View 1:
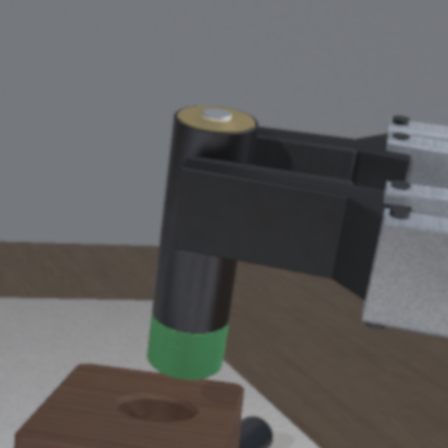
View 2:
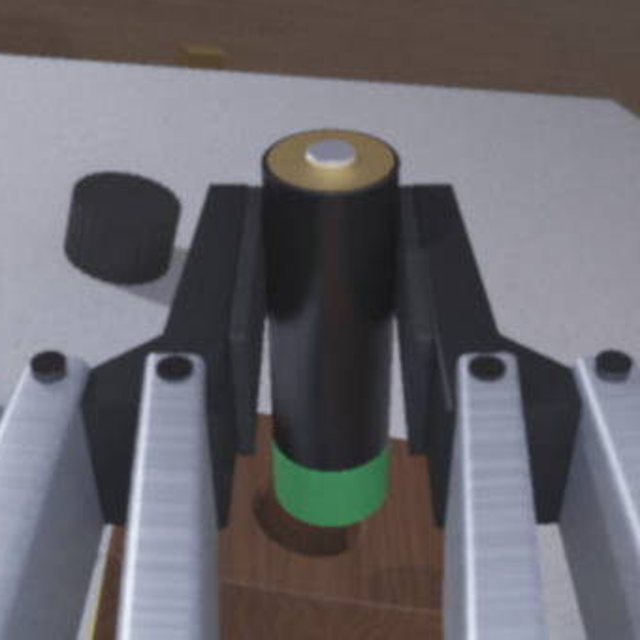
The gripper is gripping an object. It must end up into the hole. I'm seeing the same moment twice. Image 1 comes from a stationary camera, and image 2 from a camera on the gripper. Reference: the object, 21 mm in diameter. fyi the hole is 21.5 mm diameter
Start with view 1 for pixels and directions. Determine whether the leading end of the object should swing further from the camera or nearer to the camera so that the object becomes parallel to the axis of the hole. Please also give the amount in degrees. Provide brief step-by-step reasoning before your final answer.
If it were straight, the object would be seen about 74° from end-on
It's seen about 59° from end-on
Its tail end leans 74 - 59 = 15° nearer to the camera, so its leading end points further from the camera
Final answer: 15 degrees nearer
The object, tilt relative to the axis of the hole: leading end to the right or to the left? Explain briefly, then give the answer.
Leading end at [184, 360]
50 mm back along its center line: [206, 193]
If it were straight, that would be at [200, 180]
The difference has a component of 5.8 px to the right
At about 3.86 px/mm, that's 5.8 / 3.86 = 1.5 mm
Its tail end leans asin(1.5 / 50) = 2° that way, so its leading end points to the left
Final answer: Left
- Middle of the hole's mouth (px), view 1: [155, 407]
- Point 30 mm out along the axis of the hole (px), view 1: [164, 303]
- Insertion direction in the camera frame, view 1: [-0.06, 0.97, 0.23]
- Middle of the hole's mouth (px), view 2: [310, 514]
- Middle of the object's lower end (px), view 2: [331, 486]
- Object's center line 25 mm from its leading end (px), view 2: [330, 387]
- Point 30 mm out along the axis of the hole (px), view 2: [348, 402]
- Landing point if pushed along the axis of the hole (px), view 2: [312, 538]
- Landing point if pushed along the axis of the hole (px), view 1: [179, 410]
